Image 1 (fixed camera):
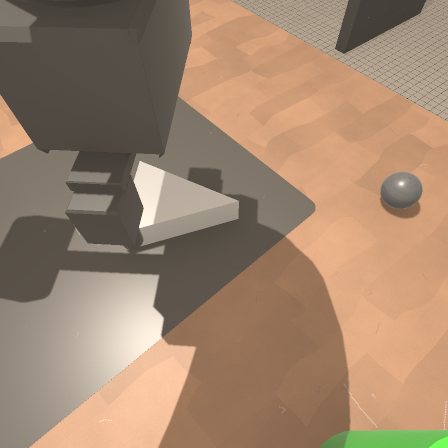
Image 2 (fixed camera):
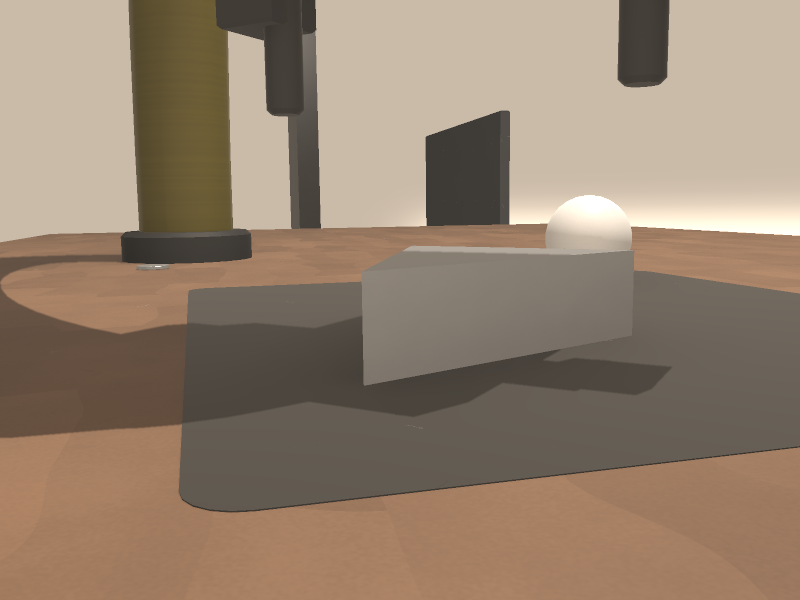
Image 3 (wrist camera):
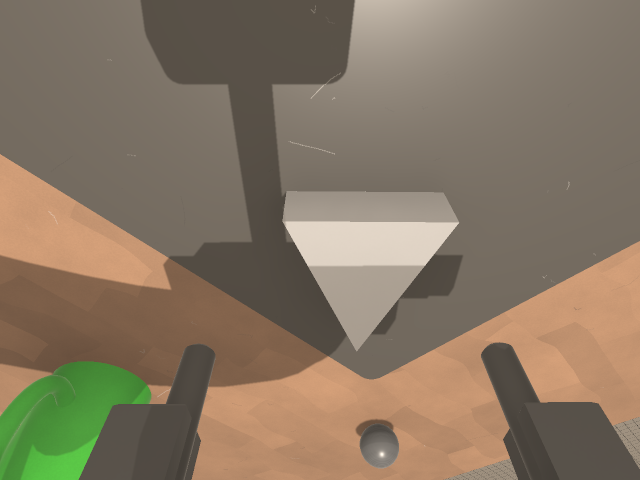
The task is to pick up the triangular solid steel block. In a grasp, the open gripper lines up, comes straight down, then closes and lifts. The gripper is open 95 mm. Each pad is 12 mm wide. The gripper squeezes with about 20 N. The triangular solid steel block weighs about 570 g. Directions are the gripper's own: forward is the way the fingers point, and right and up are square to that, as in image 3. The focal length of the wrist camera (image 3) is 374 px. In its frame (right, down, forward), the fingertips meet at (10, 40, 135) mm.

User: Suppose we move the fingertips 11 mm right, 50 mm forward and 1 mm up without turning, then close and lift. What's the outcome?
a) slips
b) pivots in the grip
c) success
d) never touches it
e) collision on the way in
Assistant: c

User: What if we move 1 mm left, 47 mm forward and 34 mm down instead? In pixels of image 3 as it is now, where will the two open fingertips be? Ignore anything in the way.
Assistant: (245, 315) and (429, 314)

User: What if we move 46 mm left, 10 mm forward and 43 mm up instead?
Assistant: (52, 238) and (355, 237)

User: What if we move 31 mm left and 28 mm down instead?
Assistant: (150, 393) and (385, 392)

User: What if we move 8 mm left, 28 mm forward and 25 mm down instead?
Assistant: (220, 334) and (427, 333)

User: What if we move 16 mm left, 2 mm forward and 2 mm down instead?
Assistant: (174, 350) and (433, 349)

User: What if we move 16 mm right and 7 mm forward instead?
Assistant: (263, 334) and (516, 333)
